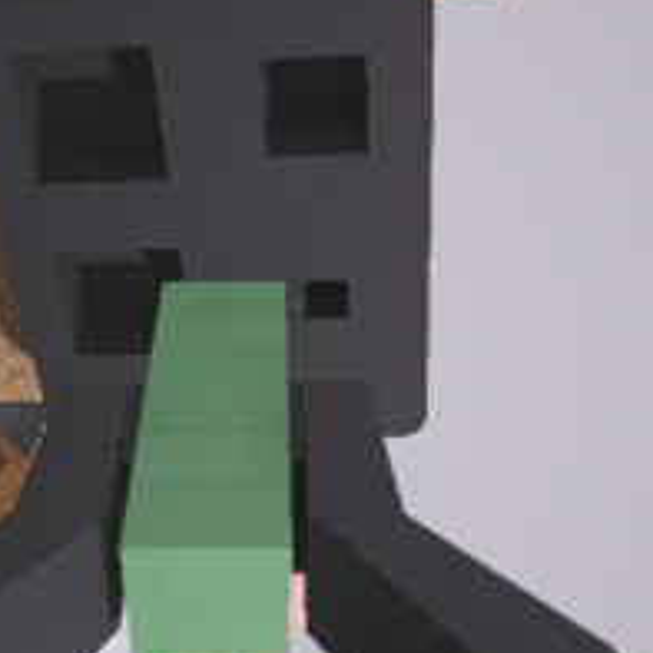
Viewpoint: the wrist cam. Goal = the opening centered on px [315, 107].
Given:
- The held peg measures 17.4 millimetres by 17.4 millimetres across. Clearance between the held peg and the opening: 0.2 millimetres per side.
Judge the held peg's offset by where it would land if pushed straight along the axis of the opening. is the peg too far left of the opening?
yes
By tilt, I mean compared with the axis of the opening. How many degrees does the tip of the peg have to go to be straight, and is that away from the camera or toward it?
4°, toward the camera
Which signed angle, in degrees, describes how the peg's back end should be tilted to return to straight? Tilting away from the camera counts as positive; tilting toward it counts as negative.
+4°
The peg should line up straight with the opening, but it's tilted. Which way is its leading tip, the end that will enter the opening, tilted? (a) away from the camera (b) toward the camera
a
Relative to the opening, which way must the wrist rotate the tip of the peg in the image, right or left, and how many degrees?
Right, 4 degrees
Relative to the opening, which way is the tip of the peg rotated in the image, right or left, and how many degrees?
Left, 4 degrees
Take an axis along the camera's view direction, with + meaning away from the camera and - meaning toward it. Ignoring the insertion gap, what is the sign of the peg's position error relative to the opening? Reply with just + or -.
+
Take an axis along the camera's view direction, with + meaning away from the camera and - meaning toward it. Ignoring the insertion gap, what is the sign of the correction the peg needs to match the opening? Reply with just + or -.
-
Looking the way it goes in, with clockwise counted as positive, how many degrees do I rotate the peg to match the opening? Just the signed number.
-4
